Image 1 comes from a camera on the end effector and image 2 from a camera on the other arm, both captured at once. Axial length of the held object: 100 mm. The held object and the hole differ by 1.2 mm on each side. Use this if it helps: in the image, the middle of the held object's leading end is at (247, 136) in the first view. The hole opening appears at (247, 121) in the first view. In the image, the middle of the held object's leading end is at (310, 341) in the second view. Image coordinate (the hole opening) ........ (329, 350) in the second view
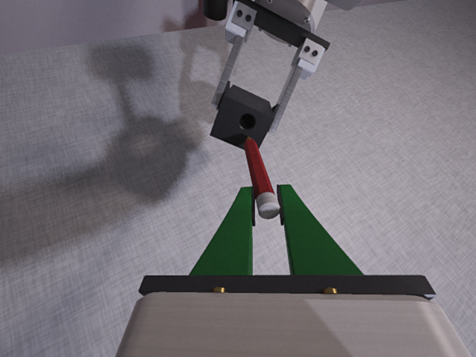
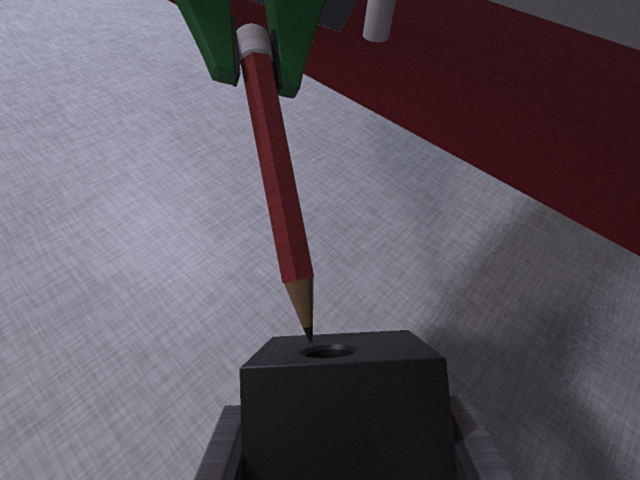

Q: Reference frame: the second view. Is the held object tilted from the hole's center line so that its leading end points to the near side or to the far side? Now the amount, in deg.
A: 1 degree to the far side

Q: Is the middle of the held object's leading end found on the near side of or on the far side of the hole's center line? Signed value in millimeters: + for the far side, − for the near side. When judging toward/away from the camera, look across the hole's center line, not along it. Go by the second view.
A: 12.0

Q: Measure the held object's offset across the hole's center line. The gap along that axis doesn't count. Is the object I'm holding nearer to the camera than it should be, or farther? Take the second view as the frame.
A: It's farther than it should be.

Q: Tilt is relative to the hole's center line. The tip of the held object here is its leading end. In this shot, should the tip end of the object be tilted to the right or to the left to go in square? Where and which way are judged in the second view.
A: It should be tilted to the left.

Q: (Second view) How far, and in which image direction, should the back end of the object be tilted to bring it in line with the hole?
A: 8° to the right
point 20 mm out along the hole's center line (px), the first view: (246, 129)
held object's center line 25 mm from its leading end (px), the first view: (251, 147)
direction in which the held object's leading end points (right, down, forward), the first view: [-0.06, -0.54, 0.84]
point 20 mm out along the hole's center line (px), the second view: (325, 275)
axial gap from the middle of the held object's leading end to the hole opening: 0.2 mm
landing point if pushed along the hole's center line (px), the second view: (310, 342)
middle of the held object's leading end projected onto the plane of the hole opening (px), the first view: (247, 136)
